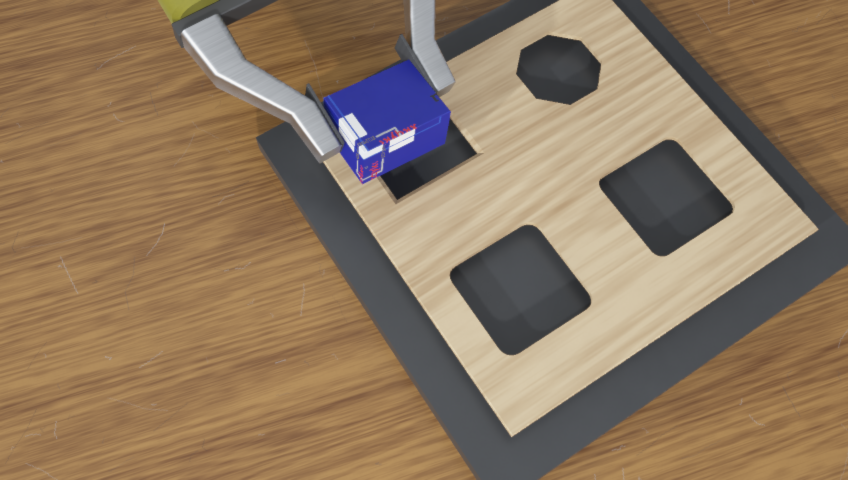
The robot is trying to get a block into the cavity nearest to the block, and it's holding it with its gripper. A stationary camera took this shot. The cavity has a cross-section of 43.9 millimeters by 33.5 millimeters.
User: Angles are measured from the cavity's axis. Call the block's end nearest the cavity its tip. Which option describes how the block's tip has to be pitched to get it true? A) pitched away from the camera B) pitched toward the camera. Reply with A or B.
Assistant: A

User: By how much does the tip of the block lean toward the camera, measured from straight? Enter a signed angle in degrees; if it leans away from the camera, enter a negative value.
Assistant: 5.7°

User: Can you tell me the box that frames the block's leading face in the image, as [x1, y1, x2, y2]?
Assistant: [323, 93, 444, 185]

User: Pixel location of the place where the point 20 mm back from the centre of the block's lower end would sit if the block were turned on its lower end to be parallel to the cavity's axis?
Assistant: (383, 113)

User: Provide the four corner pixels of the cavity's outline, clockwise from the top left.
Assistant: (357, 143), (437, 98), (478, 151), (397, 198)

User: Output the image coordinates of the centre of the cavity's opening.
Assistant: (418, 147)

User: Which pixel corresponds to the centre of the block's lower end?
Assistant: (384, 137)

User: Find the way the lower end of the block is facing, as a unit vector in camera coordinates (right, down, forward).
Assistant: [-0.09, 0.48, 0.87]

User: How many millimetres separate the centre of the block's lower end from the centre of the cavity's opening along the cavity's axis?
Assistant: 14.3 mm

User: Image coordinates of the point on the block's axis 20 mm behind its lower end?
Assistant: (386, 109)

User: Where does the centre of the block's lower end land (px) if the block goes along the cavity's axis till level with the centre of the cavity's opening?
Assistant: (385, 153)

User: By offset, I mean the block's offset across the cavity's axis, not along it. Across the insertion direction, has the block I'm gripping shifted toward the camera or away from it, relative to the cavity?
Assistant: It has shifted toward the camera.

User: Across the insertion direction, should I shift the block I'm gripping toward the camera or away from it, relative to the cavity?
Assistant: I should shift it away from the camera.

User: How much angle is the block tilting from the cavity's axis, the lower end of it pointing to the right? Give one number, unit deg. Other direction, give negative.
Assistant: -4.8

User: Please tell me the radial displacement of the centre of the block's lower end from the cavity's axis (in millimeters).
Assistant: 15.1 mm
